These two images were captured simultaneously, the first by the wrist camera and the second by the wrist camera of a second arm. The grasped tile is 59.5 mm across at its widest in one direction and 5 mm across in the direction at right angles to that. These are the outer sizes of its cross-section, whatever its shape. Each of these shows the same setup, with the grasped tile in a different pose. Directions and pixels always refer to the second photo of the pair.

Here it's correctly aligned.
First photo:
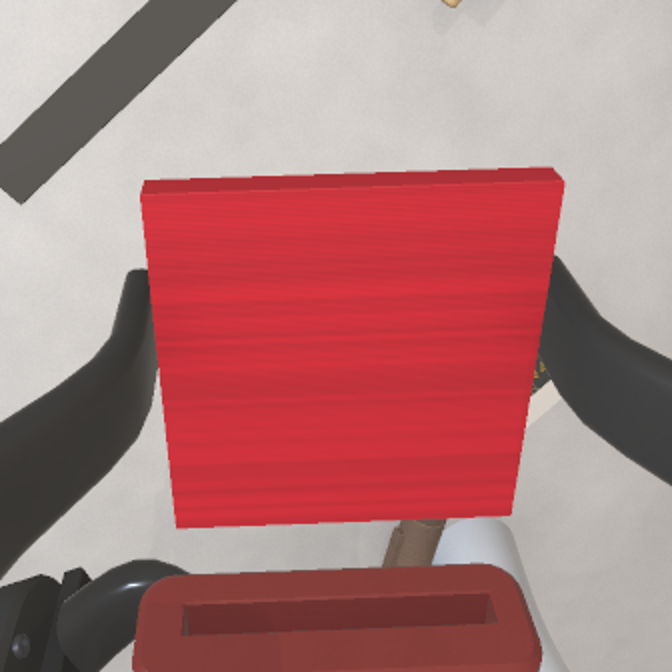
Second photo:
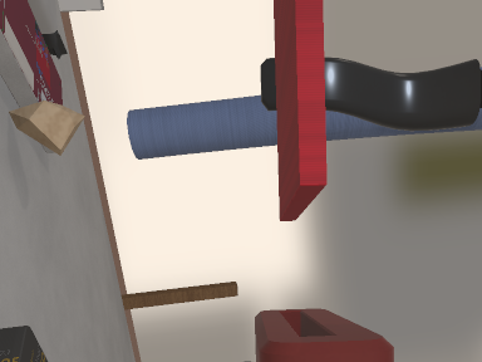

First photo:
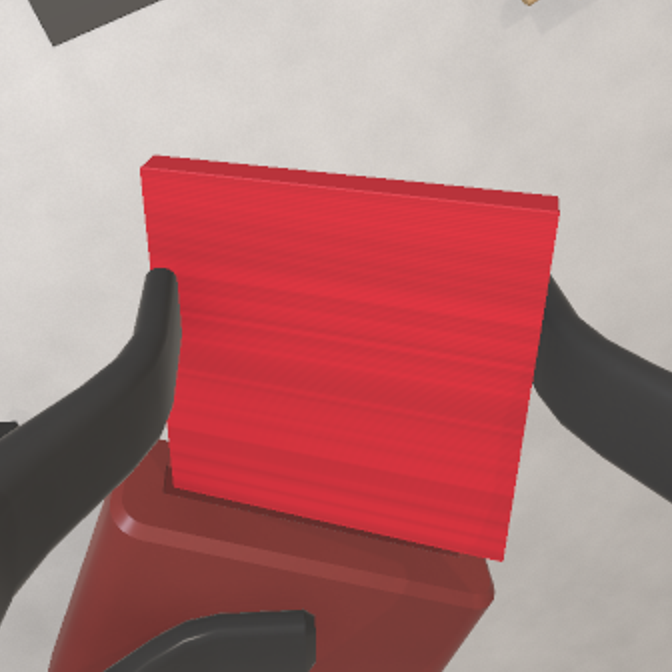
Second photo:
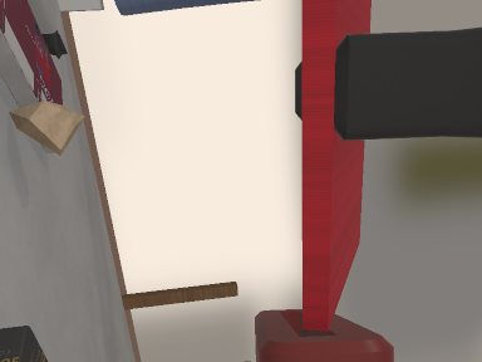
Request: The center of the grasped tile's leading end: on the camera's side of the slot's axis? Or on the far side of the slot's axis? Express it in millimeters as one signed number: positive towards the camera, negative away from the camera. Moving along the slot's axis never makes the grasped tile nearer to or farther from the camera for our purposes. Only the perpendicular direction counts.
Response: 0
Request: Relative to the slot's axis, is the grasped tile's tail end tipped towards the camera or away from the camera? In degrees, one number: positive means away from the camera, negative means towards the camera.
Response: -20
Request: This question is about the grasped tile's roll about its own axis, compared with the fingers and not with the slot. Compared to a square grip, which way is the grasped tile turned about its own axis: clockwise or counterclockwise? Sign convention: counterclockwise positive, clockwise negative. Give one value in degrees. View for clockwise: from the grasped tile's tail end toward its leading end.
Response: -18
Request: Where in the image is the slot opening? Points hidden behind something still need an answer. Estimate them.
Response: [300, 320]
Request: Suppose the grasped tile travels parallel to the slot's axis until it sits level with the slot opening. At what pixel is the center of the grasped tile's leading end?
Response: [338, 319]

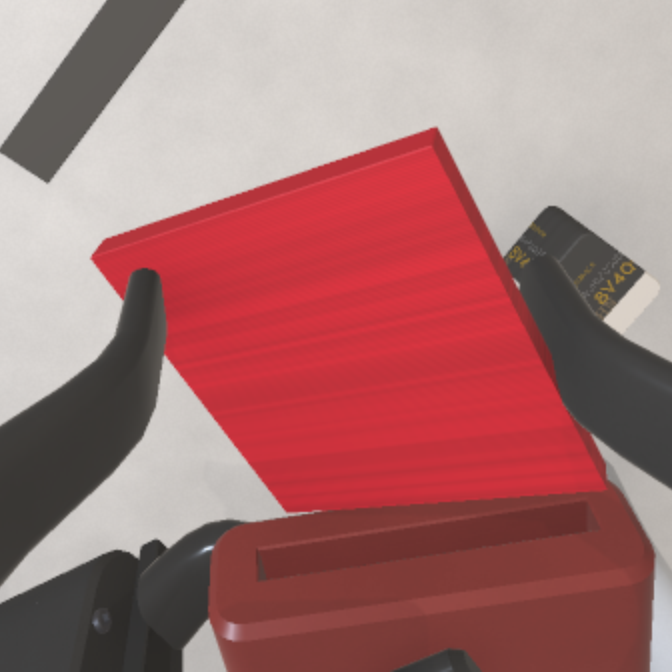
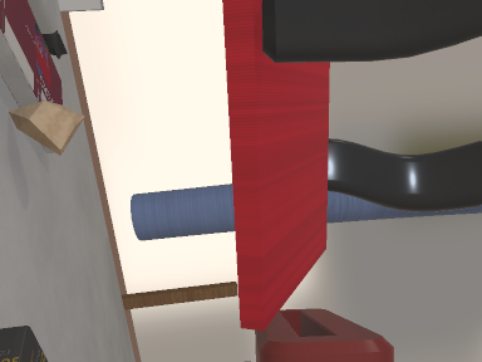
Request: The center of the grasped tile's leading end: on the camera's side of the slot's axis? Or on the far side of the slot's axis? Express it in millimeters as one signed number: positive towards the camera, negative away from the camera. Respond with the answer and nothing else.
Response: -2
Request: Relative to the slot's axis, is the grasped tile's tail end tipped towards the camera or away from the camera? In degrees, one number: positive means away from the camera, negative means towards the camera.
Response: -19
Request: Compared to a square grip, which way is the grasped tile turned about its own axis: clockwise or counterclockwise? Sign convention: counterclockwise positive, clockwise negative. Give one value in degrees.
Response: -21
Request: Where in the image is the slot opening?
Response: [300, 320]
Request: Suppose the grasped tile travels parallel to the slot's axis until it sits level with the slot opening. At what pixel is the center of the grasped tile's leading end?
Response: [293, 319]

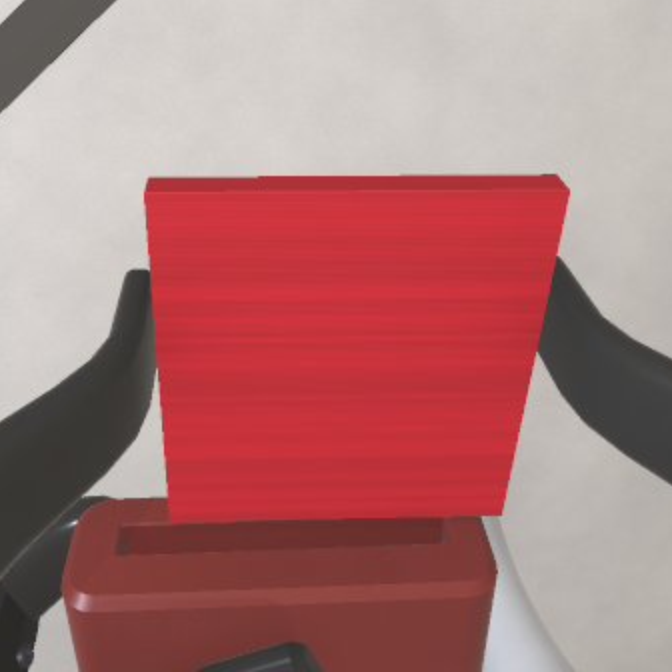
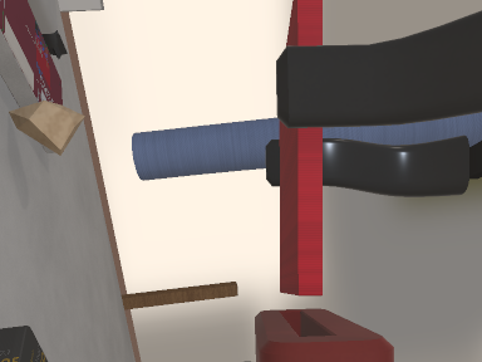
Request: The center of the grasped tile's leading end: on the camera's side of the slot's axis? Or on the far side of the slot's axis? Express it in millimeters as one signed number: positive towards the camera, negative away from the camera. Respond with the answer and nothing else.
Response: -9
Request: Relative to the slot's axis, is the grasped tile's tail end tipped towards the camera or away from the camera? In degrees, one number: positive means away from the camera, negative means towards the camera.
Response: 2
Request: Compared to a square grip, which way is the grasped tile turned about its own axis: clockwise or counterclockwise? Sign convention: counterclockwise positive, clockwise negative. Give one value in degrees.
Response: 0
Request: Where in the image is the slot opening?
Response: [300, 320]
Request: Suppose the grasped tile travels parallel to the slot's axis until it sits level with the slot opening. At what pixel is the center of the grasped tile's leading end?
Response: [297, 316]
